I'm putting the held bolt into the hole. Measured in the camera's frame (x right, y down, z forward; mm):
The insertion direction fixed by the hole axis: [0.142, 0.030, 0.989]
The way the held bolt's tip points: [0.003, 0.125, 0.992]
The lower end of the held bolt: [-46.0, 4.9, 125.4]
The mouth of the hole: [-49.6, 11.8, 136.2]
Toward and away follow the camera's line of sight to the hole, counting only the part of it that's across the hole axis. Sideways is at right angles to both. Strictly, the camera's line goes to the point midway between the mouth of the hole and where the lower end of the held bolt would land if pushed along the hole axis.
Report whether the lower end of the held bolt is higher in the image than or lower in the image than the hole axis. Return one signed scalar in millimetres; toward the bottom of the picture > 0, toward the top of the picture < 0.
-6.2
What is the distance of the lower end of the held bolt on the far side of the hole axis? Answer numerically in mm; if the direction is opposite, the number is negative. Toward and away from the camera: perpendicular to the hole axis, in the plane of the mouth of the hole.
-5.6
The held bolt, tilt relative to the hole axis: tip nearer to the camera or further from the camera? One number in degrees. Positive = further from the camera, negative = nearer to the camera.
8
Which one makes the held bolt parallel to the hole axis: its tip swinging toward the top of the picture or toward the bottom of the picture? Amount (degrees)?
up, 5 deg
